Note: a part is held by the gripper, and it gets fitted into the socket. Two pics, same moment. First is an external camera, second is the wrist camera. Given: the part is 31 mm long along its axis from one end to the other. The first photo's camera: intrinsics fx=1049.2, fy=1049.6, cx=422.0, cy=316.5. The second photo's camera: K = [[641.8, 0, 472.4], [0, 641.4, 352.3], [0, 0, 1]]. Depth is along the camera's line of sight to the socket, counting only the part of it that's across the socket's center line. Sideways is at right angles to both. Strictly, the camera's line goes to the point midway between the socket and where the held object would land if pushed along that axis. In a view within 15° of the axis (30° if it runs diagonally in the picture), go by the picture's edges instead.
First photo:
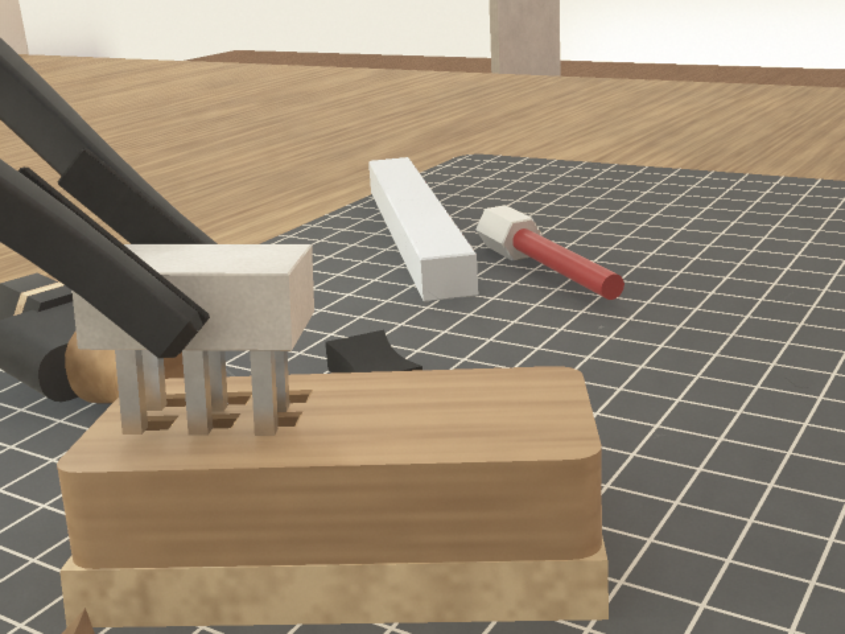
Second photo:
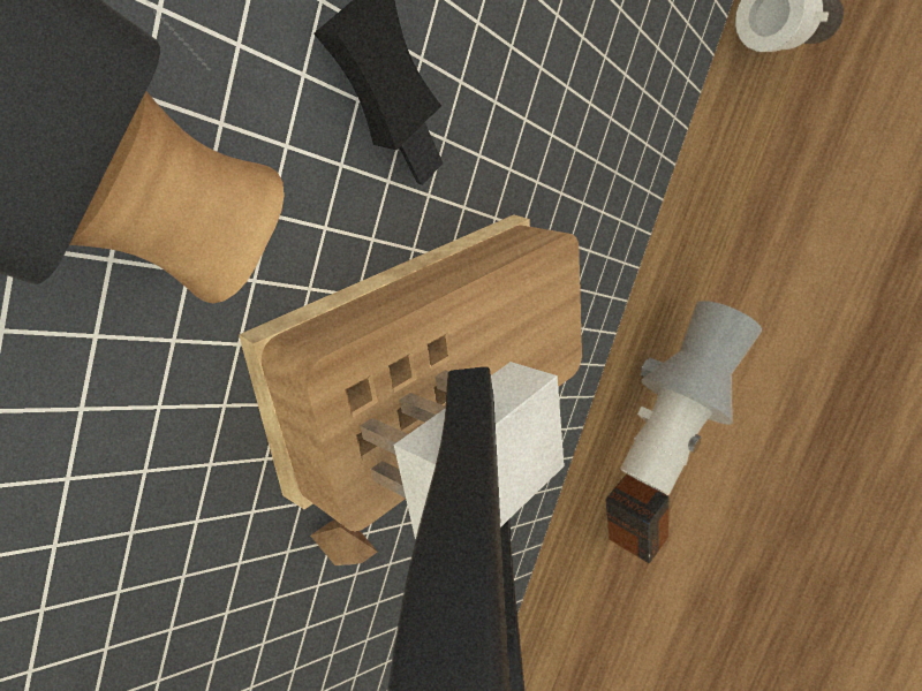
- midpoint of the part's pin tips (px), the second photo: [410, 423]
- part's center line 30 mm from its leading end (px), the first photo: [198, 261]
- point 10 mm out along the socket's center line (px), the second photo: [435, 407]
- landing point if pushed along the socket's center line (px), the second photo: [408, 422]
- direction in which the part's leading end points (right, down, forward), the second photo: [-0.75, -0.23, 0.62]

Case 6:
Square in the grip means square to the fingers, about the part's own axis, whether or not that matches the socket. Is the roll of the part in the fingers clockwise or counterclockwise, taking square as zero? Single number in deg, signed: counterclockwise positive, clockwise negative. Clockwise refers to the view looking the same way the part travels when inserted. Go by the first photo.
0
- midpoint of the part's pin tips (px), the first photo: [208, 419]
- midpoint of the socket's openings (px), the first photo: [225, 409]

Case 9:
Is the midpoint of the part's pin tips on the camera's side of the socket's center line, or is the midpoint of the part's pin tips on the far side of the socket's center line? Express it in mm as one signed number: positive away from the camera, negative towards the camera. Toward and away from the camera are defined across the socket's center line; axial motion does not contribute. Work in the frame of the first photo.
-6.7

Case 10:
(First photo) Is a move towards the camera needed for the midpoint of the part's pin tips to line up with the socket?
no
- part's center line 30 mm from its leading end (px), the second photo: [508, 465]
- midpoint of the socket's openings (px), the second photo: [406, 394]
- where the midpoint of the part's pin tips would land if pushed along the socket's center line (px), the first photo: [209, 424]
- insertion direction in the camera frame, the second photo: [-0.72, -0.26, 0.64]

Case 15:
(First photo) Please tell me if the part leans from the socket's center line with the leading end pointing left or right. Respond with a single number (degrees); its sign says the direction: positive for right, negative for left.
-3

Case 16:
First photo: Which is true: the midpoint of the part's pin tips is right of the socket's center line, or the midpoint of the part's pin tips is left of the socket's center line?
left

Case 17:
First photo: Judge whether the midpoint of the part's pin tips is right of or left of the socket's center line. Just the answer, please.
left

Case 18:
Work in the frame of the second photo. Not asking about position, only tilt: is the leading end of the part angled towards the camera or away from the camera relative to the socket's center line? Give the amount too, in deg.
towards, 1°
